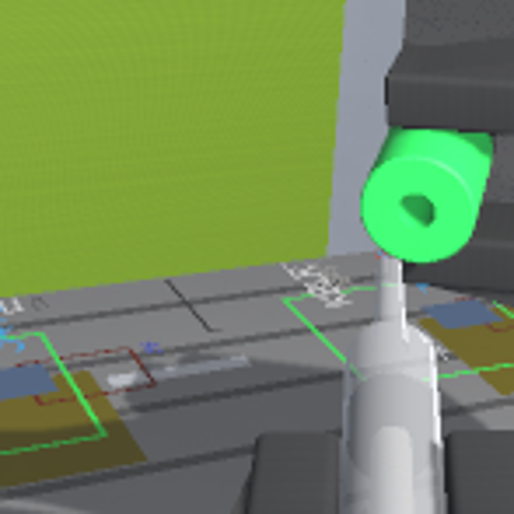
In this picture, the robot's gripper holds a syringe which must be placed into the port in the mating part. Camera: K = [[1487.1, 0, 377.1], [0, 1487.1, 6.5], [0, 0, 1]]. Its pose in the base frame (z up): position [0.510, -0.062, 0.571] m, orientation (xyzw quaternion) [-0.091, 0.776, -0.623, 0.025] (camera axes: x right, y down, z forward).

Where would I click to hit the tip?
(389, 267)
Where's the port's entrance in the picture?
(416, 211)
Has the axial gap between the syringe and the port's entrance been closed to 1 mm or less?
no
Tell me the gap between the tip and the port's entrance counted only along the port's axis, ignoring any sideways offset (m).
0.0098
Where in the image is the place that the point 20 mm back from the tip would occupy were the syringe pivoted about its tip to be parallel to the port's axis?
(358, 351)
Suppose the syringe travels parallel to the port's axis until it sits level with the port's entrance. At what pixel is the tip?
(402, 232)
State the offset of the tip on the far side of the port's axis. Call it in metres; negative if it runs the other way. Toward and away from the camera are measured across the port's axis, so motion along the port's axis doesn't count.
0.0036
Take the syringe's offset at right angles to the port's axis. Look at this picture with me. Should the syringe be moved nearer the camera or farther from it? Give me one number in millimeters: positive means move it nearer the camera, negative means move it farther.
+3.6 mm
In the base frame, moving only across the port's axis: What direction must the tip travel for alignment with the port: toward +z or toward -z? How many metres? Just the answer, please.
0.0033 m +z
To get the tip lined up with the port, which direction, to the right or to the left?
right
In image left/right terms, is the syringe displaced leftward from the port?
Yes
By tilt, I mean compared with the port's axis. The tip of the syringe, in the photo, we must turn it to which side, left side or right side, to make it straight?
right
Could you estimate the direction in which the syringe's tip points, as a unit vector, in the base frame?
[0.18, -0.98, 0.06]
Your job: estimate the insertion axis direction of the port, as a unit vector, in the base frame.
[0.00, -1.00, 0.10]
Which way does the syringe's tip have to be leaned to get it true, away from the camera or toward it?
Toward
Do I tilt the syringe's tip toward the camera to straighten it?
Yes.
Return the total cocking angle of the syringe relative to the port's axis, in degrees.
10.4
